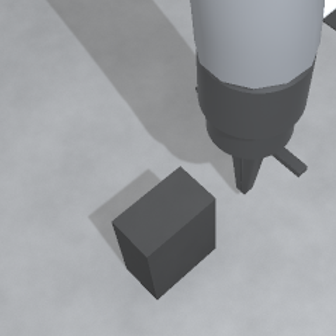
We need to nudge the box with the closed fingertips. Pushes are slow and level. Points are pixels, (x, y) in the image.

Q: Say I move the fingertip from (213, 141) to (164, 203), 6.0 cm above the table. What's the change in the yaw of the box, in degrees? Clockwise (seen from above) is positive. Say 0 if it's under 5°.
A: -9

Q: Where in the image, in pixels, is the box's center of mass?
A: (168, 236)

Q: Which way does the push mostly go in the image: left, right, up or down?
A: down
